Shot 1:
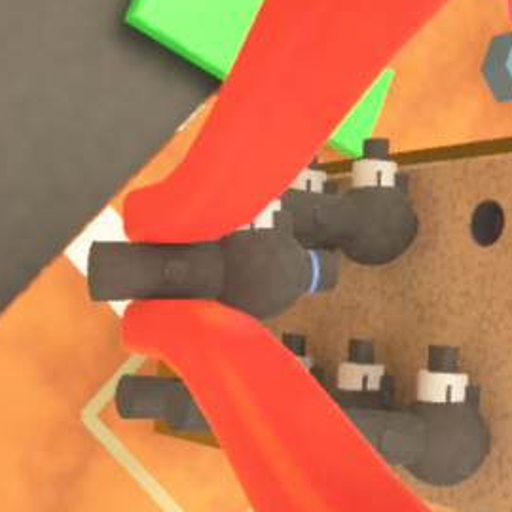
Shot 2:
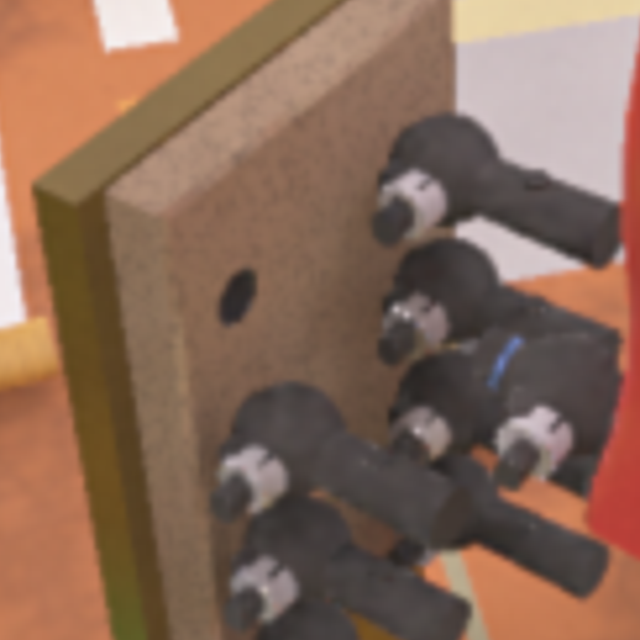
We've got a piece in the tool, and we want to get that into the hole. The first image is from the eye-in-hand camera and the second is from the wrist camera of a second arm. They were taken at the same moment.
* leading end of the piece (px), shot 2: [481, 349]
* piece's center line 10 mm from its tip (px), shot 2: [555, 391]
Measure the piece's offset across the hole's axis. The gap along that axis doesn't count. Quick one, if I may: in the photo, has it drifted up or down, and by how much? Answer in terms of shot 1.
Down, 10 mm
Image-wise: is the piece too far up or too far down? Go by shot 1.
Too far down
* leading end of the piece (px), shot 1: [330, 271]
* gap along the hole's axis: 28 mm
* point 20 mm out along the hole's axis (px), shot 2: [373, 361]
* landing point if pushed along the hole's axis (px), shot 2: [289, 262]
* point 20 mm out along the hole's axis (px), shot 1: [384, 209]
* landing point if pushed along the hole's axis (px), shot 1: [476, 286]
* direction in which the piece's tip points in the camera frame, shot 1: [0.97, 0.00, 0.24]
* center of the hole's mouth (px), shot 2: [237, 297]
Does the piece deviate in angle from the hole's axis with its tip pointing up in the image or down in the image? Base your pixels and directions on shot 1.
up
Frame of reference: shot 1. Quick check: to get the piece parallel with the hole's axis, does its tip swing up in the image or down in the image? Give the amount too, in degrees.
6° down
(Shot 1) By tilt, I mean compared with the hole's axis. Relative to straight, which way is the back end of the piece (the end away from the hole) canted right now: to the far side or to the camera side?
Far side
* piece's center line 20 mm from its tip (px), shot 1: [199, 271]
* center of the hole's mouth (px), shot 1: [486, 223]
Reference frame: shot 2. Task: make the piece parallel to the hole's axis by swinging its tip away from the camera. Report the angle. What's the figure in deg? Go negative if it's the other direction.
12
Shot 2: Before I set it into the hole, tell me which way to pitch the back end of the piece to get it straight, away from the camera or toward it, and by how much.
Toward the camera by 12°
